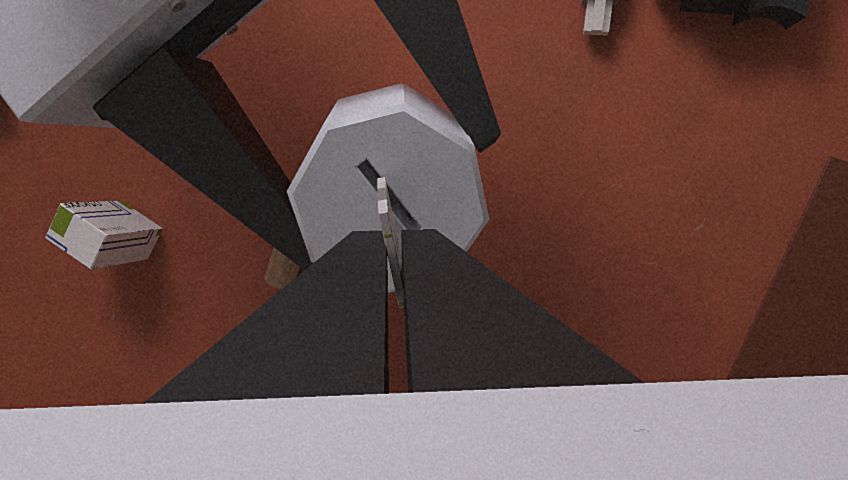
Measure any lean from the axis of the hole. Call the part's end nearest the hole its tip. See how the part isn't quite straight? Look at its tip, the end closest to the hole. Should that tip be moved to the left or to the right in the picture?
Right

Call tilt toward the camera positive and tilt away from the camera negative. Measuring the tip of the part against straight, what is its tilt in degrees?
-2.2°

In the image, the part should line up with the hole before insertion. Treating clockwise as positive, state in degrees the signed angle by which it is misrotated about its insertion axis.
+26.0°

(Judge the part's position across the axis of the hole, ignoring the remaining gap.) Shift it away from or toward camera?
Toward

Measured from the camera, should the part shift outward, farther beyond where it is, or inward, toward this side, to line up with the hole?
Inward

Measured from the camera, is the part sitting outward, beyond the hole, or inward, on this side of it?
Outward

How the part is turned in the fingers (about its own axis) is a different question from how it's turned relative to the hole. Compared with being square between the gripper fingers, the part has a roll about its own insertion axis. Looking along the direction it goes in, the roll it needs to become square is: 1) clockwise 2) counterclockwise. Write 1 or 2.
1
